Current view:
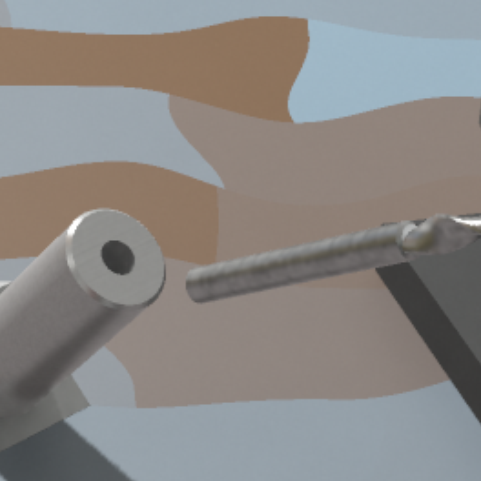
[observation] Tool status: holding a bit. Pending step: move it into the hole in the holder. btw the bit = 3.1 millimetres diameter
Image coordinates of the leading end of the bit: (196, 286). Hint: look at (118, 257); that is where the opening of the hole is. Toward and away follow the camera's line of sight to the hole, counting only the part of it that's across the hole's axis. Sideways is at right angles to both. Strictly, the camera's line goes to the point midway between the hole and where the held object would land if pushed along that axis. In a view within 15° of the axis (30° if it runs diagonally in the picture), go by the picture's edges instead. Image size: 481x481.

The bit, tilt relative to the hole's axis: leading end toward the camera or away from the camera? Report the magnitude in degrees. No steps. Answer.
0°
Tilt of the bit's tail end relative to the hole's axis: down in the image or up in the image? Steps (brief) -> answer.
Leading end at (196, 286)
20 mm back along its center line: (377, 247)
If it were straight, that would be at (325, 175)
The difference has a component of 89.0 px down in the image
At about 12.96 px/mm, that's 89.0 / 12.96 = 6.9 mm
Its tail end leans asin(6.9 / 20) = 20° that way, so its leading end points up in the image
=> down
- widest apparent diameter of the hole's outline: 38 px
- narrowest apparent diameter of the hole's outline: 30 px
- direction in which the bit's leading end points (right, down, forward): [-0.61, 0.10, 0.79]
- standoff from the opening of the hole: 9.0 mm
